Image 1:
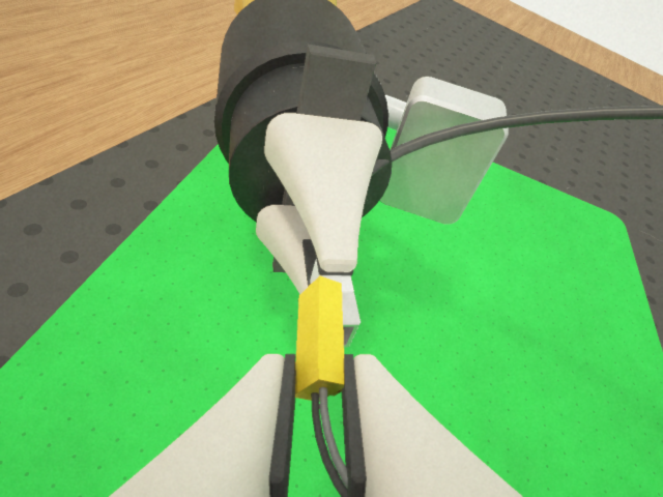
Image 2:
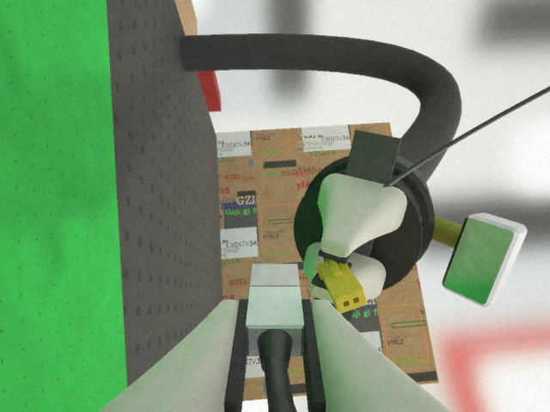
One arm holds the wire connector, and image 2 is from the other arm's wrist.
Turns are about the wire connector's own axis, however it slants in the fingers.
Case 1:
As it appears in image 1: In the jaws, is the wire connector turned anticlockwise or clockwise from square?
clockwise
